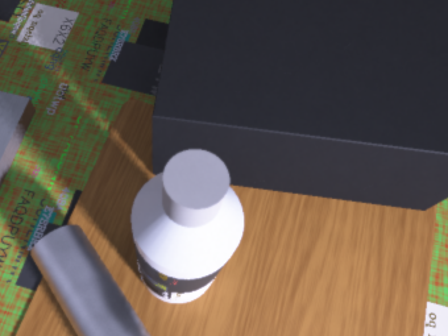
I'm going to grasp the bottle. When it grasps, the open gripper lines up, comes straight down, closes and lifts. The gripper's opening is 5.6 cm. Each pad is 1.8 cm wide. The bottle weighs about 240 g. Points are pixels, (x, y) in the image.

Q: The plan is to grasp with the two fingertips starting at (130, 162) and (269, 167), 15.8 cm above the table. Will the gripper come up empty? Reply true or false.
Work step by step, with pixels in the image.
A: Way in: clear.
Between the pads: nothing. They close 0.7 cm short of it.
Answer: true
